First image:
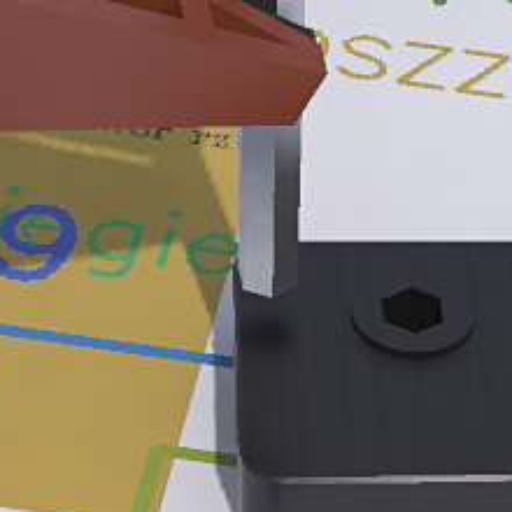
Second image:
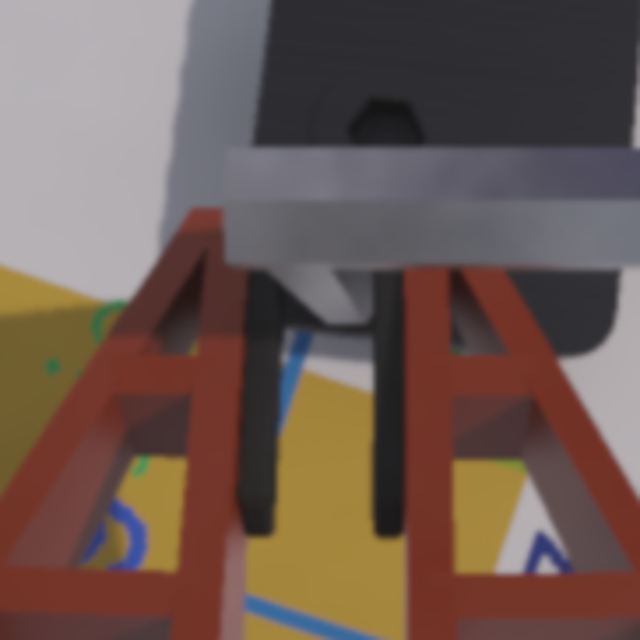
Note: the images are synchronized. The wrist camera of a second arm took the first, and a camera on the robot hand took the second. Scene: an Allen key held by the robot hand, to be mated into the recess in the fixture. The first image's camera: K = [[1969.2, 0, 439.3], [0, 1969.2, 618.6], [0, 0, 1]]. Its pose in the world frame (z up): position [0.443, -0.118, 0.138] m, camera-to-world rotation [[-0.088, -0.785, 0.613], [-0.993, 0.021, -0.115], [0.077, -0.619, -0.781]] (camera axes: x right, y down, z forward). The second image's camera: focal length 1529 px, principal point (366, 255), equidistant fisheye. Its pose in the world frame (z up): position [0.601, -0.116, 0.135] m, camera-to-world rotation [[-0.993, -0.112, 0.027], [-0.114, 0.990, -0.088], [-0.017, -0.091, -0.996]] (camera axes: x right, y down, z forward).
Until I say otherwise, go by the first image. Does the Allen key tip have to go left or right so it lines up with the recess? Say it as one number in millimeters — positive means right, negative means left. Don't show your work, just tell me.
16
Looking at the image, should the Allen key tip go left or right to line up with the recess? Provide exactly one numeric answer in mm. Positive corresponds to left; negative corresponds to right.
-16
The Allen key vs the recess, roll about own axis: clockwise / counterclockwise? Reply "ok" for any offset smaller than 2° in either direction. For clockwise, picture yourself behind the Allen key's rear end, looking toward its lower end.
counterclockwise
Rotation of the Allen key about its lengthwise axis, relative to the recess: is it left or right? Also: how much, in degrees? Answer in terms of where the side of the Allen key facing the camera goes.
right, 6.3°
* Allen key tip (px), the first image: (267, 279)
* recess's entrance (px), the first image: (413, 308)
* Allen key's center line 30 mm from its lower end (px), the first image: (270, 46)
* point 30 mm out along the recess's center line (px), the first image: (433, 84)
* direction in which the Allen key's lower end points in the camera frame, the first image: [-0.08, 0.63, 0.77]
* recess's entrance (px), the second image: (385, 132)
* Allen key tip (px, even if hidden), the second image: (347, 292)
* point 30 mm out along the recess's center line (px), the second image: (384, 67)
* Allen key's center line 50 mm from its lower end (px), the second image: (313, 237)
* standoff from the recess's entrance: 3 mm
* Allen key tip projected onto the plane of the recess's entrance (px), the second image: (348, 294)
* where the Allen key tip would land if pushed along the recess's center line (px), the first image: (267, 297)
